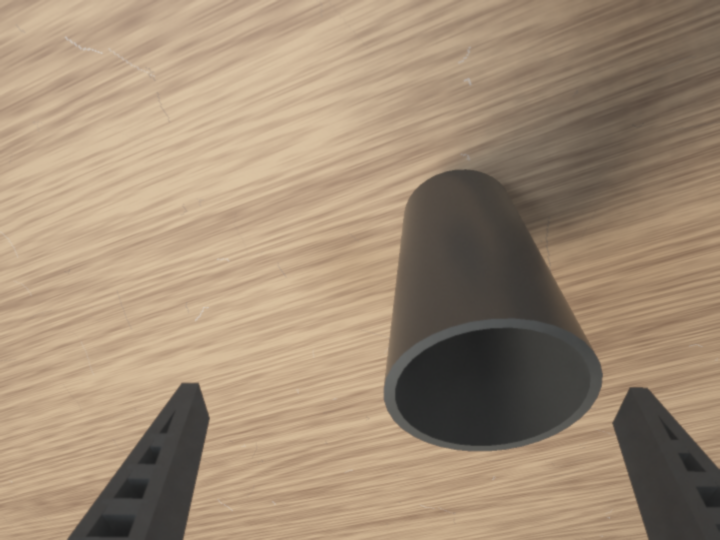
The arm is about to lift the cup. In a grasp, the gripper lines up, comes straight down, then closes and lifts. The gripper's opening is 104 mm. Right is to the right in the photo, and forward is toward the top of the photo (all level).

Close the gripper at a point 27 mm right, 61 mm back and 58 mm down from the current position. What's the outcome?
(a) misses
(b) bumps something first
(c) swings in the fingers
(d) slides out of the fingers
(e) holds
d
